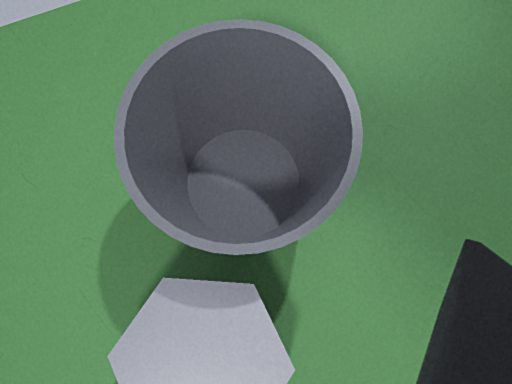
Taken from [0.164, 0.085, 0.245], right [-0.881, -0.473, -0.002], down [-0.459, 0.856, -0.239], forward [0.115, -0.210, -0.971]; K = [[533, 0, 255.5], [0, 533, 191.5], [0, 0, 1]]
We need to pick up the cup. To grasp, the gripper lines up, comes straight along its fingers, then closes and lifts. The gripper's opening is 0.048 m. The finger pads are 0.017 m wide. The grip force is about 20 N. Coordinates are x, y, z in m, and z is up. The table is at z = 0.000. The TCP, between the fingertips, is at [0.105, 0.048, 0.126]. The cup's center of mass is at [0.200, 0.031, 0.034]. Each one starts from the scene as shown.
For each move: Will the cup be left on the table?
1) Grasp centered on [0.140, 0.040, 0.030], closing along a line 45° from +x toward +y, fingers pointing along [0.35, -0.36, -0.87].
Yes
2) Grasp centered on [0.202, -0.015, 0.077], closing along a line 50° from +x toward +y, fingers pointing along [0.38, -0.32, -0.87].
Yes
